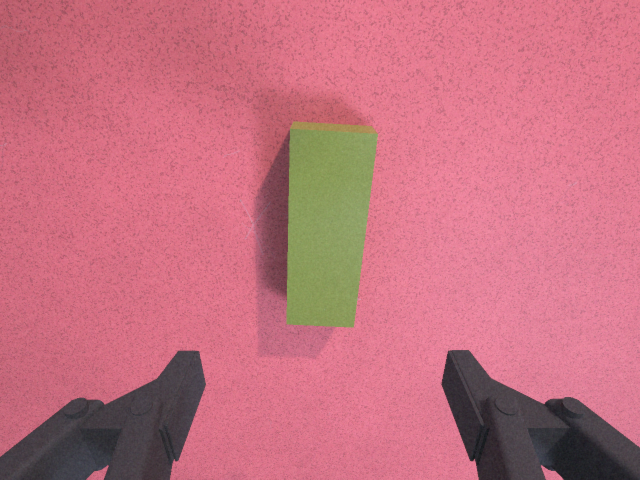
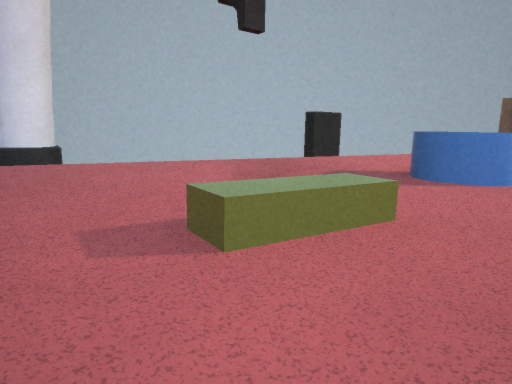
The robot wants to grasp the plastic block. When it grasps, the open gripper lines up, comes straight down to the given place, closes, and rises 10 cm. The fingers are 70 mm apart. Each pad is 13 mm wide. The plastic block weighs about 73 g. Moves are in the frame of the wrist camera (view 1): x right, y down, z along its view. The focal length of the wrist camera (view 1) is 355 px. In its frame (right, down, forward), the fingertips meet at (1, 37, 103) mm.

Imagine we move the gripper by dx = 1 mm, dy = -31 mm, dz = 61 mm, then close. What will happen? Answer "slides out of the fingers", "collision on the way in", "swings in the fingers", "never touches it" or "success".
never touches it

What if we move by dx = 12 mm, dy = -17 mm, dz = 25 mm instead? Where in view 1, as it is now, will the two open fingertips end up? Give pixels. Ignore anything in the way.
(260, 297) and (454, 296)
